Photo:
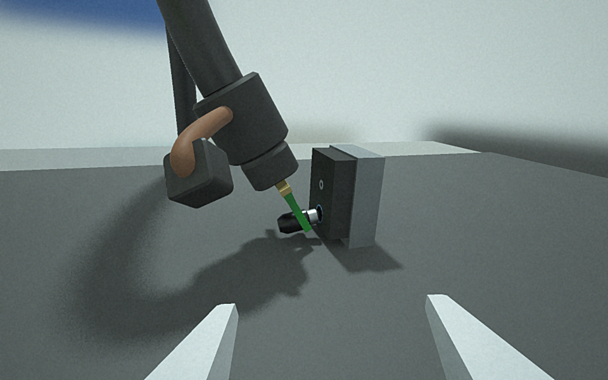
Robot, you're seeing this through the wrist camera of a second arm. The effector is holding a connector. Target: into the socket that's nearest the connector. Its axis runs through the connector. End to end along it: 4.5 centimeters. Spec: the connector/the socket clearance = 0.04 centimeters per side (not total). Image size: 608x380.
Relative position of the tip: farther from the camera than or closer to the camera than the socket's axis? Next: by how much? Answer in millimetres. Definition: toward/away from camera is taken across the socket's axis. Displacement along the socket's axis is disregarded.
Can't tell exactly from this view: probably between 4.0 mm closer and 10.0 mm farther. I'd look again from closer, or from another side.
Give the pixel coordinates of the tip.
(318, 215)
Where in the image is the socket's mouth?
(319, 213)
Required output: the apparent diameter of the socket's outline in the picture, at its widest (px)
16
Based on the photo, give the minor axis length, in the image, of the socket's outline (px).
6
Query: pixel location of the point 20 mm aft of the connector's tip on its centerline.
(300, 220)
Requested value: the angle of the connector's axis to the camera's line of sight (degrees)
77
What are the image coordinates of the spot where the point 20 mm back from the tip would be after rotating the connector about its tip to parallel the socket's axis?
(300, 217)
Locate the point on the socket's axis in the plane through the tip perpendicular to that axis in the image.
(318, 213)
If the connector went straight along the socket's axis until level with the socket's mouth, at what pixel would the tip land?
(319, 215)
